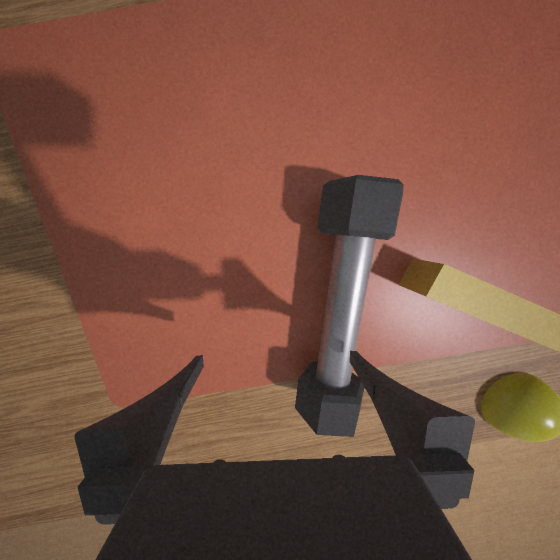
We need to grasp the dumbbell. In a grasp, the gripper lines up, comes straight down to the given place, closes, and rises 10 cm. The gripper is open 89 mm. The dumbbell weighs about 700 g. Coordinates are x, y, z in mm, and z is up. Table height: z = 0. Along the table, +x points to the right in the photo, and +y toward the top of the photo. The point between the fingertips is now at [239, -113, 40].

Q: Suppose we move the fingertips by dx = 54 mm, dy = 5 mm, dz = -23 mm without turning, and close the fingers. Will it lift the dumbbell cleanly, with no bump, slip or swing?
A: Yes.
